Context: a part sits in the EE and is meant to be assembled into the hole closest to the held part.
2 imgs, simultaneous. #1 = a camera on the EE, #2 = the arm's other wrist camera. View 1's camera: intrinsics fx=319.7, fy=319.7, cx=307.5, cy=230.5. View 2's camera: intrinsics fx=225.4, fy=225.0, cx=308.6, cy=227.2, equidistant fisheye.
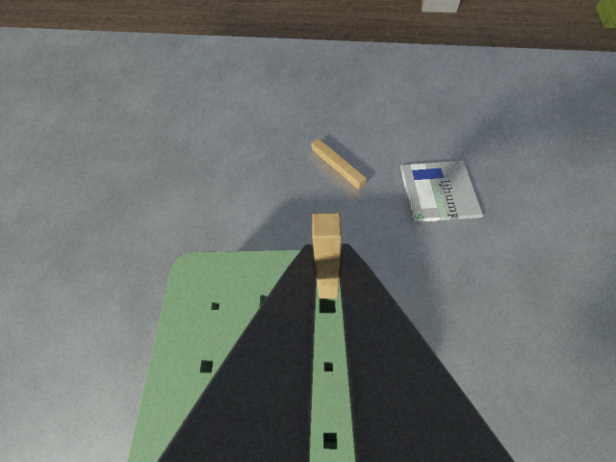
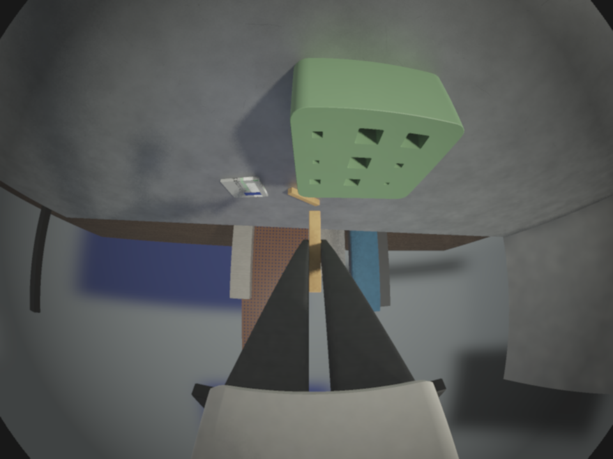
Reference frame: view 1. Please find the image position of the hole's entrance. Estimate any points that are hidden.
(327, 304)
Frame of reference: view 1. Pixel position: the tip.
(328, 289)
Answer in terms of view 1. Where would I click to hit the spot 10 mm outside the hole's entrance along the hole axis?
(327, 299)
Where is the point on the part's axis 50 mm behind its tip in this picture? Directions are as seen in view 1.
(327, 242)
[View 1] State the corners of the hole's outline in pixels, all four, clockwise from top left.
(318, 296), (335, 296), (335, 313), (319, 313)
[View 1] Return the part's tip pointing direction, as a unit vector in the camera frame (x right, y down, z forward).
[0.06, 0.48, 0.88]
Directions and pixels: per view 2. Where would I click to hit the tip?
(314, 212)
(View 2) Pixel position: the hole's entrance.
(315, 181)
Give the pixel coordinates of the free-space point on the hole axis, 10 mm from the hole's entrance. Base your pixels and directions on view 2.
(315, 192)
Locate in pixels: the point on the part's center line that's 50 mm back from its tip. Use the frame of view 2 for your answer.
(314, 275)
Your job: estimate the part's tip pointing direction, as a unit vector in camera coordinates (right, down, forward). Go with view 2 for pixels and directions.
[0.00, -0.96, 0.27]
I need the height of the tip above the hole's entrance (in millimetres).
27.4 mm
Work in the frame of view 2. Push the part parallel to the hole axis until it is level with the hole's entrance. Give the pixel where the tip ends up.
(314, 181)
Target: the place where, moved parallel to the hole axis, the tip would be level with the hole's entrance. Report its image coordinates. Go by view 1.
(328, 305)
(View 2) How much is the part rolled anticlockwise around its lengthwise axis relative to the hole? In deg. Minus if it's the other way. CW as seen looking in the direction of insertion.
0
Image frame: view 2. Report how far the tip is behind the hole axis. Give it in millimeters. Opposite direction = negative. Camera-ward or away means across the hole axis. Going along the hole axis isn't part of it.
-0.3
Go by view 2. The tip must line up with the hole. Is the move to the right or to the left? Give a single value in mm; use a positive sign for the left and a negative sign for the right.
-0.7
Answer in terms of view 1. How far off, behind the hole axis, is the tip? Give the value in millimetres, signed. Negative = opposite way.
-0.3
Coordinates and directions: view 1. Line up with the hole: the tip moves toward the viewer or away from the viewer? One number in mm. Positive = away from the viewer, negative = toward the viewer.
0.3
